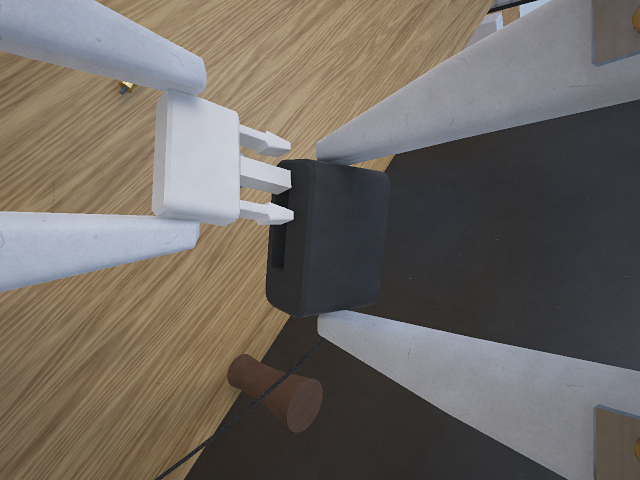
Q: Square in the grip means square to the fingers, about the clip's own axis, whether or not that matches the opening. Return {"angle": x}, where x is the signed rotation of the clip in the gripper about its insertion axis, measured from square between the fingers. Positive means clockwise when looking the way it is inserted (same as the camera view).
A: {"angle": -20.0}
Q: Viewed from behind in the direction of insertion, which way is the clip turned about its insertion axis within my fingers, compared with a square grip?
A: Anticlockwise
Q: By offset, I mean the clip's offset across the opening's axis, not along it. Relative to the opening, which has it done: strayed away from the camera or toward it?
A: toward
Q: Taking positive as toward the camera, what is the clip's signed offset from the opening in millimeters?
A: +4.4 mm
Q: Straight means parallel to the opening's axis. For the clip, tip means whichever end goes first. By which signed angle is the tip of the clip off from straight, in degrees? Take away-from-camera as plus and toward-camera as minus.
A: +2.2°
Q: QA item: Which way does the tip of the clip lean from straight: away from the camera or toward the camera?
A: The tip leans 2.2° away from the camera.
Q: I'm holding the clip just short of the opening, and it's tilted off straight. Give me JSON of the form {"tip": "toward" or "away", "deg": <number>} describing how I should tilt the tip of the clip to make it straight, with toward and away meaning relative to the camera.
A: {"tip": "toward", "deg": 2.2}
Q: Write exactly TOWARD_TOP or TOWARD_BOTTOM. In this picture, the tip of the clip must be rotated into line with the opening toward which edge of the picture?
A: TOWARD_TOP
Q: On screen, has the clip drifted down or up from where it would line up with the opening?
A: Up
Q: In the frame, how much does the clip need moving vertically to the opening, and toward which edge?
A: 14.3 mm, toward the bottom edge
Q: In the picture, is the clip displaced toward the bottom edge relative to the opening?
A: No
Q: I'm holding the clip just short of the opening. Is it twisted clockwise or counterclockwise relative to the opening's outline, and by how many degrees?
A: Counterclockwise, 20.1 degrees.
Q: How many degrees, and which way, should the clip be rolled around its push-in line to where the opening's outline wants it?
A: 20.1° clockwise.
